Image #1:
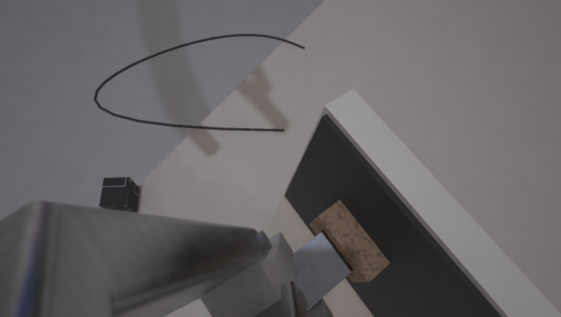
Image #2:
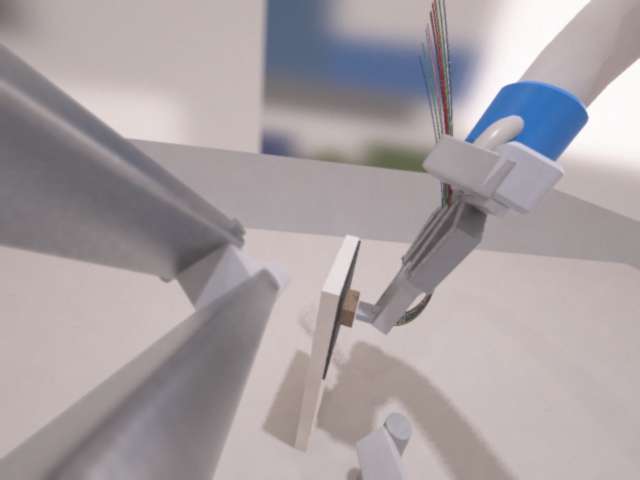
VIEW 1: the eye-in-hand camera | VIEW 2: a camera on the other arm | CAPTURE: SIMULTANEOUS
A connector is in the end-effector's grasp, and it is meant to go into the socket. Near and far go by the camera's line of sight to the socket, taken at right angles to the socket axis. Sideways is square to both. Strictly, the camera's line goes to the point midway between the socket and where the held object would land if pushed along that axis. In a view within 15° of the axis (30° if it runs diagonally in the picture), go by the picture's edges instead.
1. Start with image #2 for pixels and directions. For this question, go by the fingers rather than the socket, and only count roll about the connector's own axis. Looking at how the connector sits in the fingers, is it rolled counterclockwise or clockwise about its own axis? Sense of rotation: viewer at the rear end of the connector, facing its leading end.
Counterclockwise
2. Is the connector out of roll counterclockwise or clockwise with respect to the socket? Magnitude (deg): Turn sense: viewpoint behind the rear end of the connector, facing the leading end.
0.0 degrees
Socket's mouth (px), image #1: (336, 250)
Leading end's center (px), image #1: (334, 252)
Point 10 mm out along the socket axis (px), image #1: (317, 265)
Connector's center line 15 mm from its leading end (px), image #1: (305, 275)
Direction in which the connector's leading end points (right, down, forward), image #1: [0.80, -0.50, 0.34]
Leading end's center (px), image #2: (357, 309)
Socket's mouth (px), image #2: (356, 309)
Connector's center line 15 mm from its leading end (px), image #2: (374, 314)
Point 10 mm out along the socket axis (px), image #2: (367, 312)
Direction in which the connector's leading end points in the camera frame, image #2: [-0.95, -0.23, 0.20]
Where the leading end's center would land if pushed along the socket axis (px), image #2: (356, 309)
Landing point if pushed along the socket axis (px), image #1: (336, 250)
